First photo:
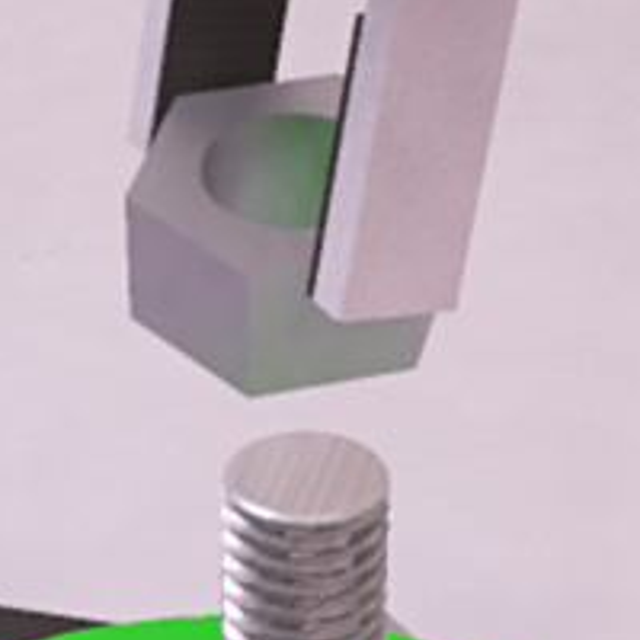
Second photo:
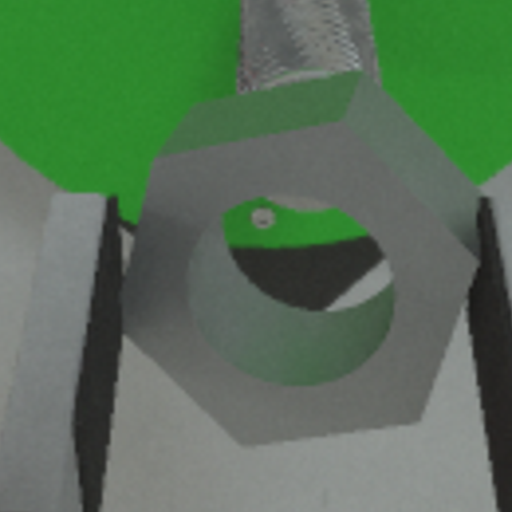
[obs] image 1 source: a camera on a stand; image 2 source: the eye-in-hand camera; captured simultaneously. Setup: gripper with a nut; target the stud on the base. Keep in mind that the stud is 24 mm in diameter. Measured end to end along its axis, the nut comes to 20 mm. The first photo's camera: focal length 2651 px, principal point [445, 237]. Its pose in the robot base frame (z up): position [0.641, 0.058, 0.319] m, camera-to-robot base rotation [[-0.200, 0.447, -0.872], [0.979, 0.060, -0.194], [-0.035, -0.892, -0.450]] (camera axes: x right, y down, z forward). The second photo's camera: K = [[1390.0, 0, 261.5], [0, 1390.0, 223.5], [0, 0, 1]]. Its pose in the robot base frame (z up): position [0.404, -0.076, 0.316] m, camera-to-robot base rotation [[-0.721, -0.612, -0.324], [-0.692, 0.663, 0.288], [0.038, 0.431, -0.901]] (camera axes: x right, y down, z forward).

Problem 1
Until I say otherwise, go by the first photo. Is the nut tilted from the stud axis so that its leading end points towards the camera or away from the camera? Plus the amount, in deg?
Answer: 11° away
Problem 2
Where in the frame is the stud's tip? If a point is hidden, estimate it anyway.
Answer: [305, 472]
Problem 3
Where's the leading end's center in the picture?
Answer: [294, 291]
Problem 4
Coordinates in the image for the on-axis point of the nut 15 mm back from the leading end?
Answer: [295, 202]
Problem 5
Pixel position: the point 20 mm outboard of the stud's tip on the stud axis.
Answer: [307, 346]
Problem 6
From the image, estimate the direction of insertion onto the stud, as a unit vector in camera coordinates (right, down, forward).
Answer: [-0.03, 0.89, 0.46]
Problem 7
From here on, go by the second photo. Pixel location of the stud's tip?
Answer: [310, 144]
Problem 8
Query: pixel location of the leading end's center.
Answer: [315, 225]
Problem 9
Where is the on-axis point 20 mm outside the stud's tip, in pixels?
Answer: [313, 207]
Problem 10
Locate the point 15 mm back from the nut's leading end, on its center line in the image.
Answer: [296, 274]
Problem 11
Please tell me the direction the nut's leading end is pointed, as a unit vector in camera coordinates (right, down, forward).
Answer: [0.18, -0.38, 0.91]
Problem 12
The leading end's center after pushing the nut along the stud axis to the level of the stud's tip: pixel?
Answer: [310, 131]
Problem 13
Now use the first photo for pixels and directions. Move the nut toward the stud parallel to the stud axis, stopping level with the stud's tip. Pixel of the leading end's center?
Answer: [292, 476]
